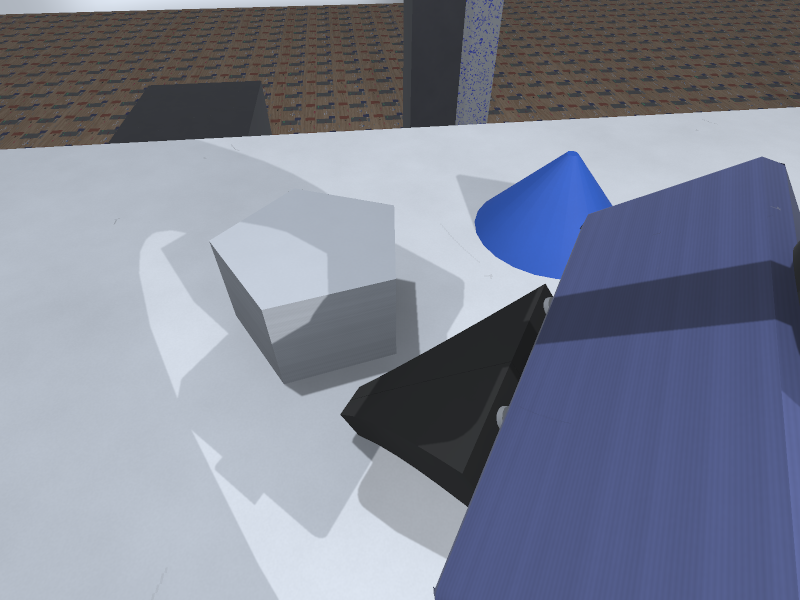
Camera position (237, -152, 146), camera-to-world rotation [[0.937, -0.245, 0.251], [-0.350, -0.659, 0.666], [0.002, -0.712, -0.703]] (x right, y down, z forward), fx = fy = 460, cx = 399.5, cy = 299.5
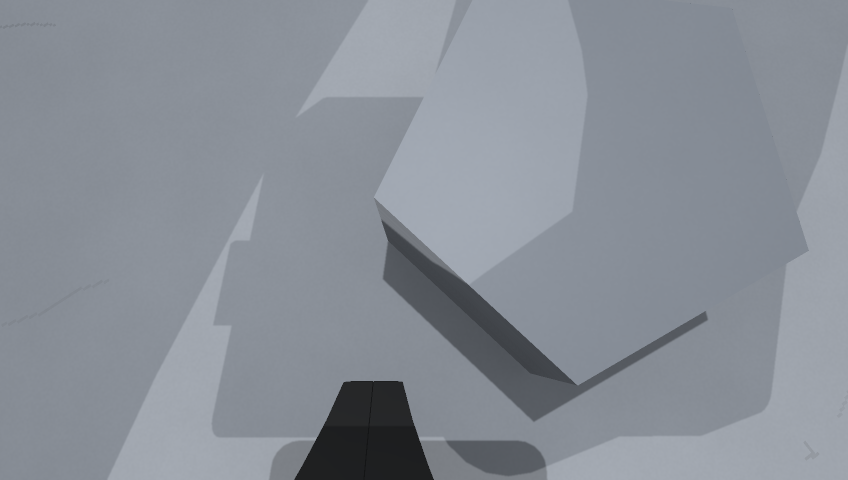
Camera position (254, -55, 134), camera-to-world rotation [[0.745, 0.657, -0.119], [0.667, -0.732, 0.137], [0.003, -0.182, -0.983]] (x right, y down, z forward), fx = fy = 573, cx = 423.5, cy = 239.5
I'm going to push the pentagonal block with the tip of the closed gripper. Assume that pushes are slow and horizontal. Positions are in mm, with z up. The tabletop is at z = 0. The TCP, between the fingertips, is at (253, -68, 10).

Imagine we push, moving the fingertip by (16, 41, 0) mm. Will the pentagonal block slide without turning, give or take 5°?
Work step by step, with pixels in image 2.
The push goes from (374, 392) to (558, 296).
In image 2, it goes mostly right.
The center of mass is at (565, 188). Projected to the push's height, it's at (553, 201).
The push's line passes below the center of mass.
Pushing right, below the center of mass, turns it counterclockwise.
Answer: No

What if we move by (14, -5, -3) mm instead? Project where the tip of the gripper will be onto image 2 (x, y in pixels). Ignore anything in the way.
(407, 455)
